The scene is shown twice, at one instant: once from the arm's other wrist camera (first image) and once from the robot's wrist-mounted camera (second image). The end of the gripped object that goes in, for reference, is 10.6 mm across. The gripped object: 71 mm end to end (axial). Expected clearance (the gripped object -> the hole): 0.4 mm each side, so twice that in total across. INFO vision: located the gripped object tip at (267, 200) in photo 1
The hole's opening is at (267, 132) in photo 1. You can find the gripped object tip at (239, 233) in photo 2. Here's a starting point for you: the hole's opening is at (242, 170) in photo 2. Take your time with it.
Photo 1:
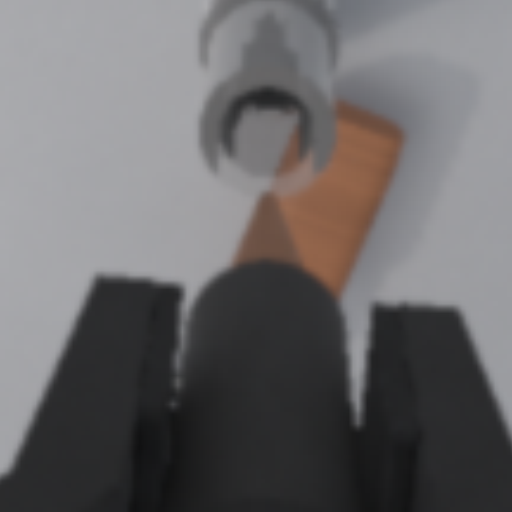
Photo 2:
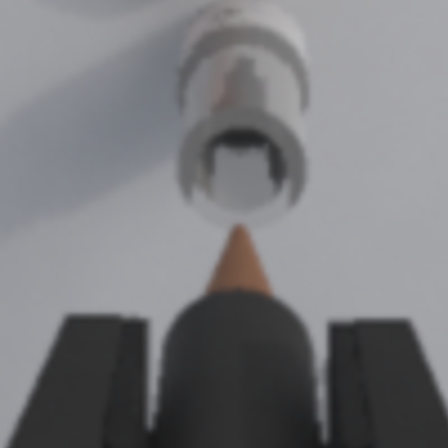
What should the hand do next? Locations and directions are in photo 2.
It's lined up and straight, so slide it straight in.
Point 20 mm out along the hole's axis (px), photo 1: (266, 192)
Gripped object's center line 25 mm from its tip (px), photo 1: (266, 301)
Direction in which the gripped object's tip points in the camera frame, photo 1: [0.00, -0.19, 0.98]
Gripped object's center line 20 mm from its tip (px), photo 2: (238, 305)
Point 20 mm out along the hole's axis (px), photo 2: (241, 226)
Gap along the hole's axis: 22.2 mm
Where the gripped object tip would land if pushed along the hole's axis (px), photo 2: (240, 169)
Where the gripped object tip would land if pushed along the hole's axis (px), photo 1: (268, 133)
